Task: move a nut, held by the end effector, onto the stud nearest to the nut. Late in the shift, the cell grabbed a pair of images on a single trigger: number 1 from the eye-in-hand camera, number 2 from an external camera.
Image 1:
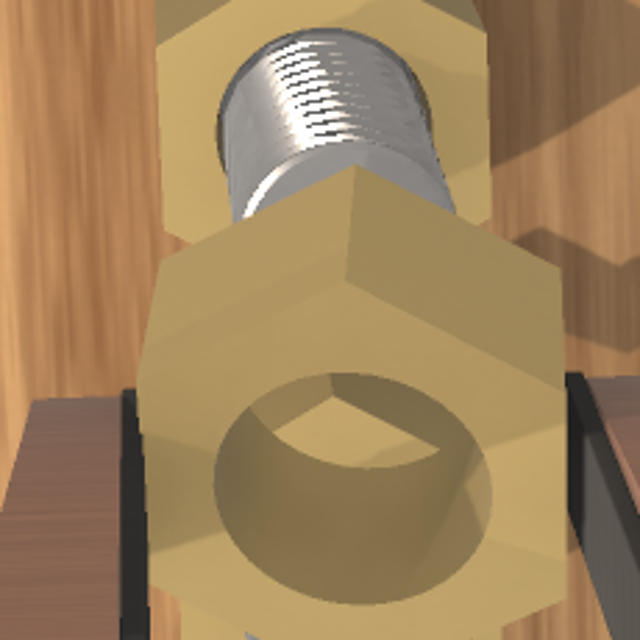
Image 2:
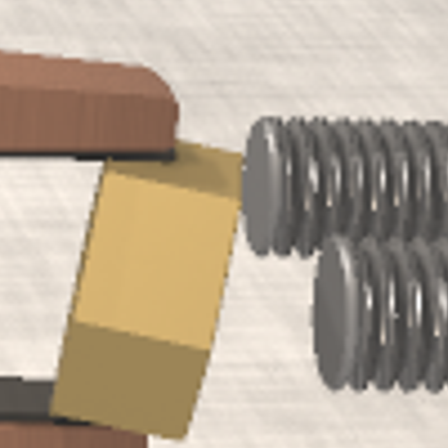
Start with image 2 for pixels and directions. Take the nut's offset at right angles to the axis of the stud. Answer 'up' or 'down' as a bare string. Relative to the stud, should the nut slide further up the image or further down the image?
down
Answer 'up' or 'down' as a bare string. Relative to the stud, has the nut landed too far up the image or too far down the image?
up
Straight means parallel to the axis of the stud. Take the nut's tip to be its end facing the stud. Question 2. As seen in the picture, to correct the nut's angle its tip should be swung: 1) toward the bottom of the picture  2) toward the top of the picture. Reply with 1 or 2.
2
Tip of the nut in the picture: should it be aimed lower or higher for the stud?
higher
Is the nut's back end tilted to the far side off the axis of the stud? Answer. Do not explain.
Yes
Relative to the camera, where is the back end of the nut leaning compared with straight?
Away from the camera
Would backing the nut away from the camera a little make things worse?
Yes
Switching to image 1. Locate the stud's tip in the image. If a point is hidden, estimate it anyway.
(349, 250)
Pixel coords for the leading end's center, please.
(361, 359)
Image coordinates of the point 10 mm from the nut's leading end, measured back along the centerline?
(354, 454)
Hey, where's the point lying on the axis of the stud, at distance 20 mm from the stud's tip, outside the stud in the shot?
(375, 367)
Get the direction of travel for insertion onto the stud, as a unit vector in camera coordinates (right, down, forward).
[0.01, -0.14, 0.99]
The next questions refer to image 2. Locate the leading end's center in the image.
(214, 296)
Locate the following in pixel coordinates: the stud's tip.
(329, 312)
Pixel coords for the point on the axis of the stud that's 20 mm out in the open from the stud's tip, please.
(131, 309)
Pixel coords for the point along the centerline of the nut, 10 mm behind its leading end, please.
(116, 275)
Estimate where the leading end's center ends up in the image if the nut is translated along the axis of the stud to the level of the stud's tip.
(322, 298)
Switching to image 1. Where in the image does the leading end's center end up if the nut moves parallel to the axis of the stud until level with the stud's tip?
(348, 296)
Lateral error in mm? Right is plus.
-0.7 mm
